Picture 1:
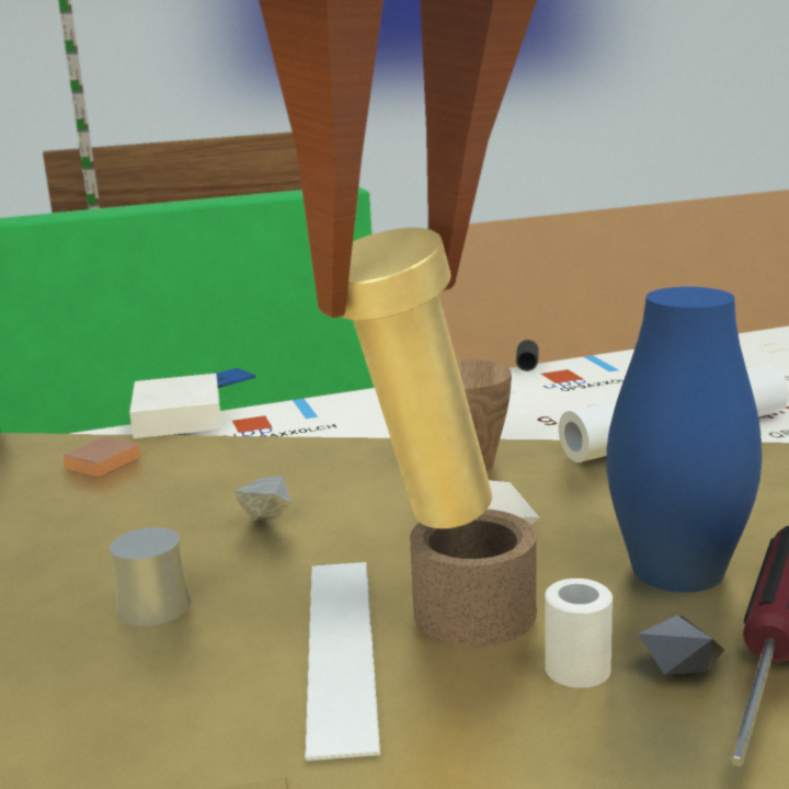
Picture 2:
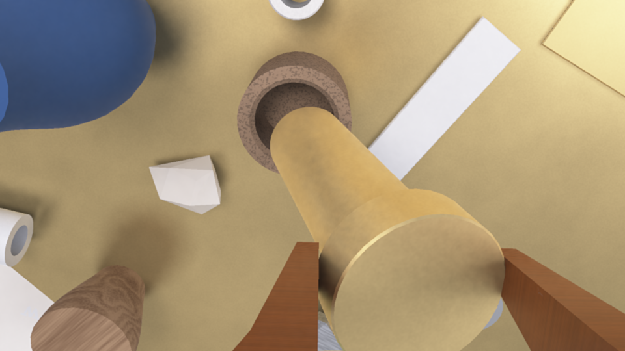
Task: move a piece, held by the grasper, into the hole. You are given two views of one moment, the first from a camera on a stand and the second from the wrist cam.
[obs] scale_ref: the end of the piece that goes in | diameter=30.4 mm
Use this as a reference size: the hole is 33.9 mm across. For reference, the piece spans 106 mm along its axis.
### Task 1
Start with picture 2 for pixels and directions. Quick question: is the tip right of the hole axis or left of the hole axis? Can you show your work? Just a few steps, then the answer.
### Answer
Tip at (306, 142), hole at (294, 123)
Gap along the axis ≈ 12.8 mm
Pushed straight in, it lands at (307, 132)
Its miss has a component of 14.5 px right
Scale that way ≈ 2.38 px/mm
Offset = 14.5 / 2.38 = 6.1 mm
=> right
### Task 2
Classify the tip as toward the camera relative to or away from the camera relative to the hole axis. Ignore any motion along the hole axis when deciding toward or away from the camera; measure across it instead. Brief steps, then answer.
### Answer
Picture 2: tip at (306, 142), hole at (294, 123)
Picture 1: tip at (453, 506), hole at (472, 535)
Let g be the gap along the axis, d the offset away from picture 2's camera, and s the offset to the right in picture 2
s ≈ 6.1 mm
In picture 2 it looks 6.6 mm out along the axis: 0.3 g + 0.95 d - 0.04 s = 6.6
In picture 1 it looks 11.0 mm out along the axis: 0.89 g + 0.37 d - 0.27 s = 11.0
Solving: g = 12.9 mm, d = 3.1 mm
=> away
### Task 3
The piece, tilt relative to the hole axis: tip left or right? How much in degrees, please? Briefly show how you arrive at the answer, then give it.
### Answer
Tip at (306, 142)
50 mm back along its center line: (345, 194)
If it were straight, that would be at (301, 195)
The difference has a component of 43.2 px right
At about 3.19 px/mm, that's 43.2 / 3.19 = 13.5 mm
Its tail end leans asin(13.5 / 50) = 16° that way, so its tip points left
=> 16° left
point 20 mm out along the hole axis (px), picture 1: (471, 487)
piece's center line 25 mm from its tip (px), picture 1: (438, 452)
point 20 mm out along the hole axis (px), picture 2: (291, 138)
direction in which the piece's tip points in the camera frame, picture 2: [-0.25, -0.38, 0.89]
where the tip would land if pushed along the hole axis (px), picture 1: (454, 536)
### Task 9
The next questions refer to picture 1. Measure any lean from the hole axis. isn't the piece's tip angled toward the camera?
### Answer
no
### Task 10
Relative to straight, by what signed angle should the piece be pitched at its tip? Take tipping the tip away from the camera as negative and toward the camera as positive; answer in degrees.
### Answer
+11°
